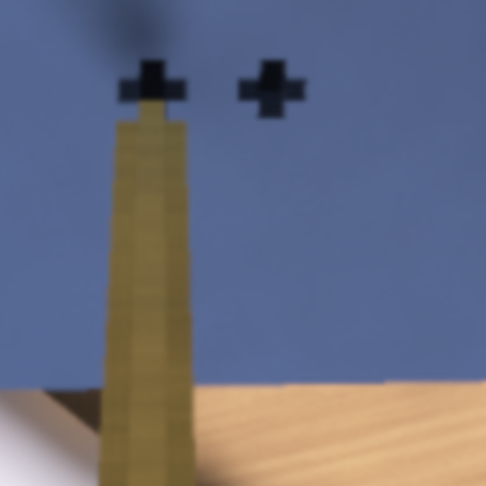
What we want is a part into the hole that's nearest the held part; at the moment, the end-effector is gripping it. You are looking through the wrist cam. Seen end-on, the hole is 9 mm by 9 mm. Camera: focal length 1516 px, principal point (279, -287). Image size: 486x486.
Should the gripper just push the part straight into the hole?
Yes. It's lined up and straight, so guide it straight in.

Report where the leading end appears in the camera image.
(150, 132)

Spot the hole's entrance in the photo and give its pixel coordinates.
(152, 90)

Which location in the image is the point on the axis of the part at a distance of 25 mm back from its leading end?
(149, 263)

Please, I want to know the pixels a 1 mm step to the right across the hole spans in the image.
7.7

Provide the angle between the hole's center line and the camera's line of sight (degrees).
32

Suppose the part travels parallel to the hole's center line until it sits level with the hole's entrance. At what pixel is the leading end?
(151, 90)
